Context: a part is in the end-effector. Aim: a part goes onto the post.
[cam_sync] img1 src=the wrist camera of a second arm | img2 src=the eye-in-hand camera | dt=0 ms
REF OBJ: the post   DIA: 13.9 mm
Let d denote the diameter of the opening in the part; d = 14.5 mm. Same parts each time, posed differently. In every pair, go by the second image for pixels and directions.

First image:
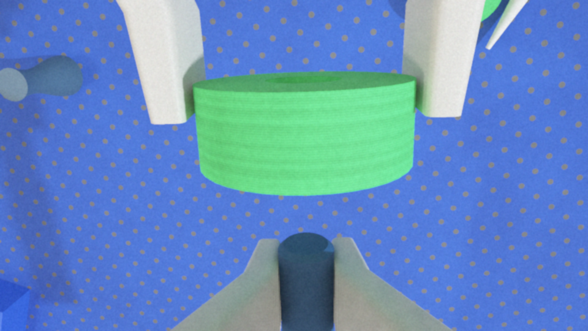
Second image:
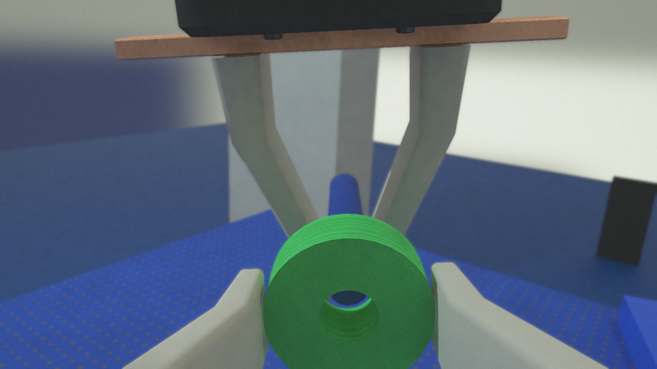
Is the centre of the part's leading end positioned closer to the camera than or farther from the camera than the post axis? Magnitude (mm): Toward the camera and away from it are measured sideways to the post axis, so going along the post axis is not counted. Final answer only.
Closer, 13.6 mm

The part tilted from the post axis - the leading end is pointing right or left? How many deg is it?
Left, 0.2 degrees
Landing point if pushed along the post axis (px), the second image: (346, 248)

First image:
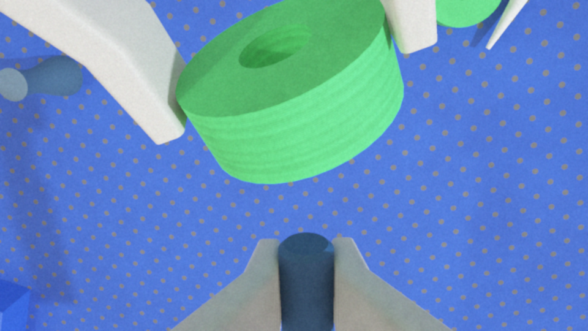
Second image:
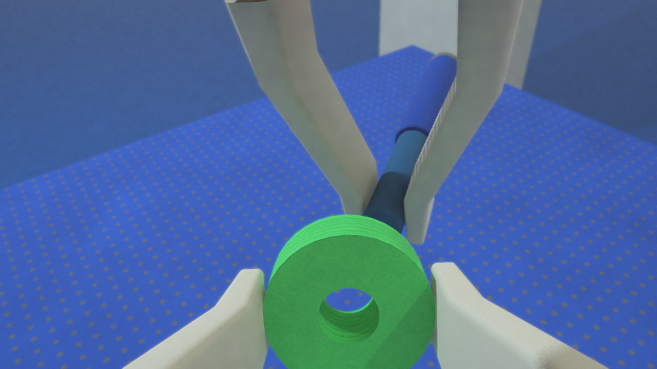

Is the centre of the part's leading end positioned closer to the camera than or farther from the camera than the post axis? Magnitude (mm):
Closer, 6.1 mm

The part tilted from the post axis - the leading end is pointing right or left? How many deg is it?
Left, 10.9 degrees
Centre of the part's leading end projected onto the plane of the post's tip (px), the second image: (379, 210)
